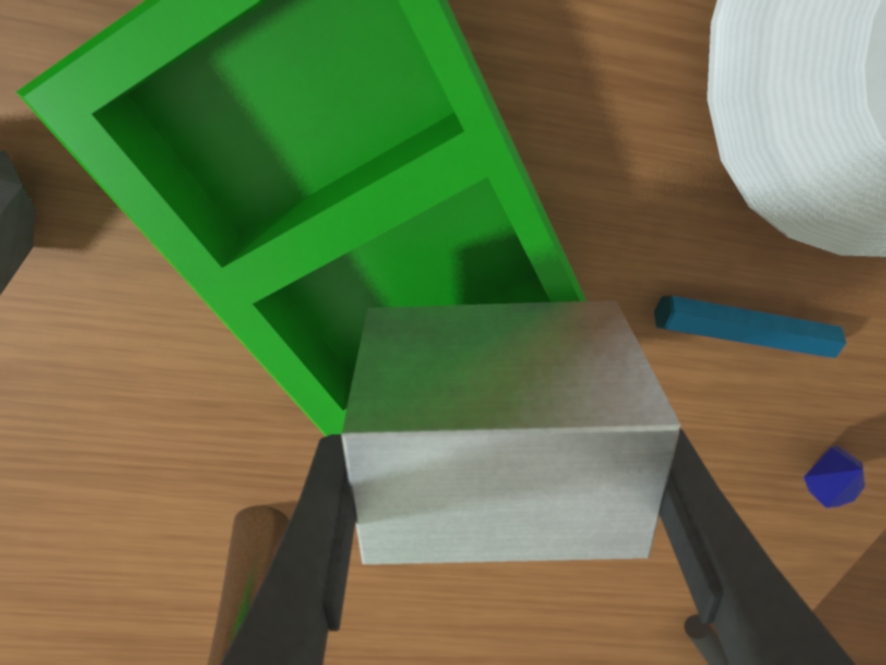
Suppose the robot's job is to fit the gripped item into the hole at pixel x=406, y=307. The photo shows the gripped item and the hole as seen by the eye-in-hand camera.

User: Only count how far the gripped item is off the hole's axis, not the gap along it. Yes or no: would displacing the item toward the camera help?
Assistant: Yes
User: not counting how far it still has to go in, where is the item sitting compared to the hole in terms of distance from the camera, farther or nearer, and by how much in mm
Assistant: farther, 16 mm
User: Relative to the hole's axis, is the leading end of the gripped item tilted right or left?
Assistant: Right
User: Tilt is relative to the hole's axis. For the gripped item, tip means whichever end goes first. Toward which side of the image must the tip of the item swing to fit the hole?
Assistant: Left
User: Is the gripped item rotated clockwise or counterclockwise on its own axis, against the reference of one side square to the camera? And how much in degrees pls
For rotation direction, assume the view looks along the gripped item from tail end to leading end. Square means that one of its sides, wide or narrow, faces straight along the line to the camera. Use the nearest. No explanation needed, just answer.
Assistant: 7° clockwise
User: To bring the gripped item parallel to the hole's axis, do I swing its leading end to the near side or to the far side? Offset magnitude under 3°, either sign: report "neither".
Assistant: neither
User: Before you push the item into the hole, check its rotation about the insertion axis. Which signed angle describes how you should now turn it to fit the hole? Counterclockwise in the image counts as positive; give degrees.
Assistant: +26°
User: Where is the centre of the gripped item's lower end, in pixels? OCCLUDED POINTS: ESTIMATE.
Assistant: (490, 363)
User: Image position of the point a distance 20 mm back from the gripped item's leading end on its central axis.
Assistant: (497, 423)
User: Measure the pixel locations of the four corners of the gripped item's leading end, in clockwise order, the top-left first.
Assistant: (370, 308), (612, 301), (597, 413), (382, 418)
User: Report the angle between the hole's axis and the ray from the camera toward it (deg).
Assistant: 31
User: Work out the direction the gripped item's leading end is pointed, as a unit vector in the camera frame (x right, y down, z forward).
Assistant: [0.00, -0.53, 0.85]
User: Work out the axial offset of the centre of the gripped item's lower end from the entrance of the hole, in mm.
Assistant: 2
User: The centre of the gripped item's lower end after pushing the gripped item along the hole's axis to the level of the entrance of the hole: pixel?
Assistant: (489, 358)
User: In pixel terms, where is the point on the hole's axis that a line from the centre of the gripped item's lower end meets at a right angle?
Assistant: (407, 312)
